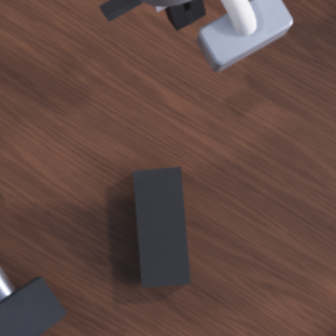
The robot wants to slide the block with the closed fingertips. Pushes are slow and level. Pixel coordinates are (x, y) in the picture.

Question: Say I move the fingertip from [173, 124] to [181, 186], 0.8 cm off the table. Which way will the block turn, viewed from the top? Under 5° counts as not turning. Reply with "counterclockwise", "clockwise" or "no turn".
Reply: clockwise
